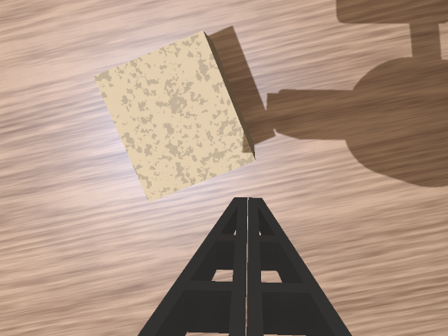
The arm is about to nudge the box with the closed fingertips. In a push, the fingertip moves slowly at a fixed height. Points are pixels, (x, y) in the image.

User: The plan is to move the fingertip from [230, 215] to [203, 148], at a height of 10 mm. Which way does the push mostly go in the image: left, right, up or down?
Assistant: up

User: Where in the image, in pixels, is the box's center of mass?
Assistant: [183, 114]

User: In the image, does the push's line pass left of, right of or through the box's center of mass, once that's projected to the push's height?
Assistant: Through it

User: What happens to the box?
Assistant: It slides along with almost no turn.
